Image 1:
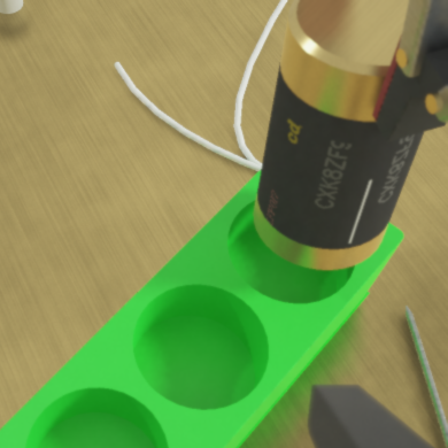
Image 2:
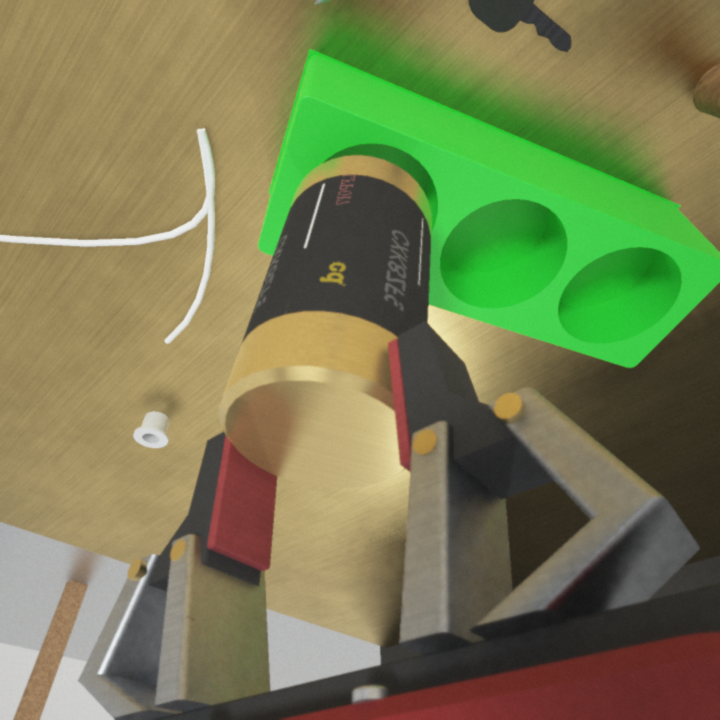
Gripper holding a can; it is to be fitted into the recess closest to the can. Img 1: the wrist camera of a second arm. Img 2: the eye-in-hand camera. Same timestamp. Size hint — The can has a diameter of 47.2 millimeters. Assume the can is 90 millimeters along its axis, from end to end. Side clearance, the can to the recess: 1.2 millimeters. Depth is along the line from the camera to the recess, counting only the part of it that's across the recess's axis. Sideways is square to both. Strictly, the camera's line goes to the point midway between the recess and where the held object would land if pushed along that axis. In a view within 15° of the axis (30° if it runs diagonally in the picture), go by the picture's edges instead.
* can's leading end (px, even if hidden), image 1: [317, 222]
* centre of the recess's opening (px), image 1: [291, 246]
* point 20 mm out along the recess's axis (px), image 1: [303, 219]
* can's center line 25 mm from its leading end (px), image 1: [330, 175]
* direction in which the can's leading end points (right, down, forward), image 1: [0.06, 0.60, 0.80]
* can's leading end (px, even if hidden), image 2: [361, 218]
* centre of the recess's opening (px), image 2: [370, 211]
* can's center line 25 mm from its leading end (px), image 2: [352, 264]
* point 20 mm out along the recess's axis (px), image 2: [372, 239]
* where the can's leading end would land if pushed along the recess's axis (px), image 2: [361, 197]
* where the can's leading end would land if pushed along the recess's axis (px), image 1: [307, 243]
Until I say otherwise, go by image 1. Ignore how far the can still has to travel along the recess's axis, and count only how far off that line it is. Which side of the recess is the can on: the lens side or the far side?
the far side
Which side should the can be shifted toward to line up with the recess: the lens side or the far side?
the lens side
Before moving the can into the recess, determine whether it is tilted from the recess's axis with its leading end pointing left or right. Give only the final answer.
right
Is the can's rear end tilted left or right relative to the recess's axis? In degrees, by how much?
6° left
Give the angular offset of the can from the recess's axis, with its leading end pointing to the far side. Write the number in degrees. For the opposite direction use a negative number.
-6
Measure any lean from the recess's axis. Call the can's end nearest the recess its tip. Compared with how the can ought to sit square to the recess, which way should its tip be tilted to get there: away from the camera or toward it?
Away from the camera
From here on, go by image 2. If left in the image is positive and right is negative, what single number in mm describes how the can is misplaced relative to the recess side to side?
+3.2 mm
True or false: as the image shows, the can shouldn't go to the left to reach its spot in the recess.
True
